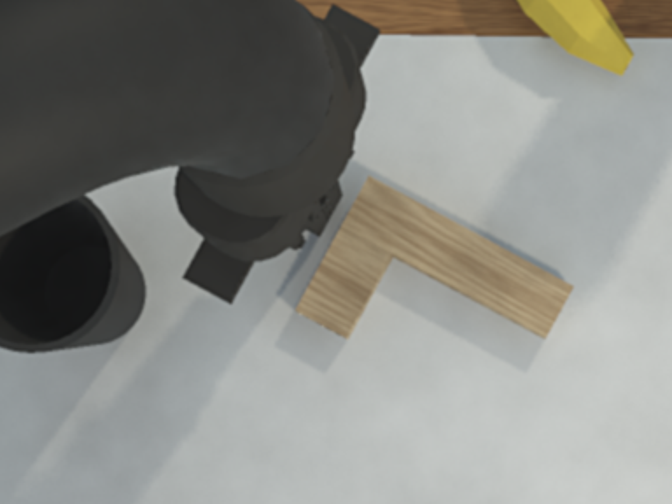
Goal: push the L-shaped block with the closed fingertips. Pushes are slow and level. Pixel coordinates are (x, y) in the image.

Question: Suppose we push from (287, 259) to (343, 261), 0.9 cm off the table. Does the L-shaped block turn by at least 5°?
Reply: No
